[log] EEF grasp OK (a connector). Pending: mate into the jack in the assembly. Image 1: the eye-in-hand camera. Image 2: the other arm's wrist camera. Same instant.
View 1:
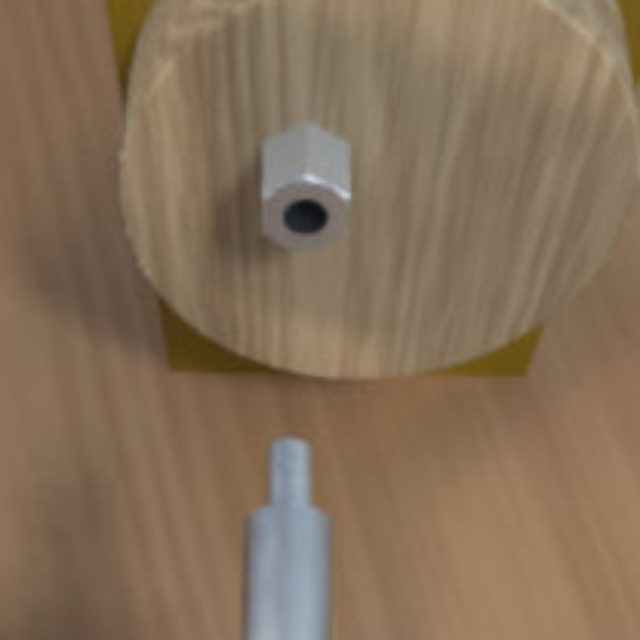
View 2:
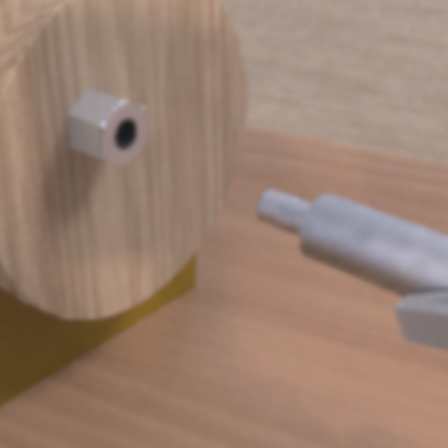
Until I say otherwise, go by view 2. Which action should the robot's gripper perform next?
Shift the connector 2.8 mm up in the image. Then guide it straight in.
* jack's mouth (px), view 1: (305, 217)
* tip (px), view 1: (289, 446)
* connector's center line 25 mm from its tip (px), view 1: (286, 634)
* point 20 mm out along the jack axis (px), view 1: (304, 341)
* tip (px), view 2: (263, 204)
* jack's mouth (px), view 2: (125, 134)
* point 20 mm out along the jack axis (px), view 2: (206, 164)
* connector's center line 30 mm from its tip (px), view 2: (427, 268)
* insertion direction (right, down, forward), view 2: [-0.72, -0.37, 0.59]
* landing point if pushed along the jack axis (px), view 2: (119, 148)
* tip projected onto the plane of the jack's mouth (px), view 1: (292, 230)
